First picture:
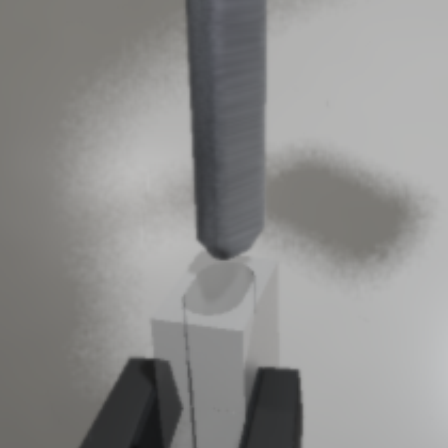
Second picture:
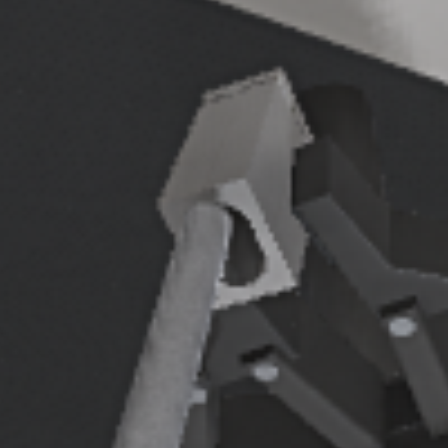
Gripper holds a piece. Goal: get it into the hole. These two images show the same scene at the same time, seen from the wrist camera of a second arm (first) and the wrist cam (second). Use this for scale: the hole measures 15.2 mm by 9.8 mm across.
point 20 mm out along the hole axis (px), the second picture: (204, 318)
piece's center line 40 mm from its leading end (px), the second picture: (162, 392)
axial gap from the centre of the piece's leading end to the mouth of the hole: 3.7 mm
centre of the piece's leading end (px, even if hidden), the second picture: (208, 226)
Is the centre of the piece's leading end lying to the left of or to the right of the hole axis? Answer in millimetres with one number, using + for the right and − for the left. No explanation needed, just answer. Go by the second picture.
-3.8
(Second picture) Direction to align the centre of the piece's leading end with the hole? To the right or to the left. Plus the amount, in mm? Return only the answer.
right, 3.8 mm
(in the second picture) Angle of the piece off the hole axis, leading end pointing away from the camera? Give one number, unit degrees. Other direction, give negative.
0
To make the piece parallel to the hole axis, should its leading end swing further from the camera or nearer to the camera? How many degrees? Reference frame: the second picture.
0 degrees
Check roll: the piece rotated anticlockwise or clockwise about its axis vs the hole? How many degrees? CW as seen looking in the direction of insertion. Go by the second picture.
clockwise, 34 degrees
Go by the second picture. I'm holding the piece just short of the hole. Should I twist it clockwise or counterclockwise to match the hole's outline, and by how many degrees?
Counterclockwise, 34 degrees.
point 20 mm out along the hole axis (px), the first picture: (214, 178)
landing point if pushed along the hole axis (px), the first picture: (232, 267)
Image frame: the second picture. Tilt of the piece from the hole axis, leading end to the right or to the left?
left
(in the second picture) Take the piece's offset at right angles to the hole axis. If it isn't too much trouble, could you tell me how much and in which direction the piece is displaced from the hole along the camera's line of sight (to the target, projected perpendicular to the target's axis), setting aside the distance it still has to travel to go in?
4.6 mm toward the camera
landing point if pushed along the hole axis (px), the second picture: (212, 214)
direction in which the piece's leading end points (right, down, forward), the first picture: [-0.07, 0.91, 0.41]
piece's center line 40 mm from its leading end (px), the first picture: (227, 19)
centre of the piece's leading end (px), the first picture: (231, 249)
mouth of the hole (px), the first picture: (219, 286)
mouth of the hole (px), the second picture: (228, 246)
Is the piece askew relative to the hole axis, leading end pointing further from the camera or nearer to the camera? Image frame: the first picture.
further
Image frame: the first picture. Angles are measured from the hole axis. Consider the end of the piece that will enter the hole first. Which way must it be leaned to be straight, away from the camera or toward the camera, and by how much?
Toward the camera, 2°
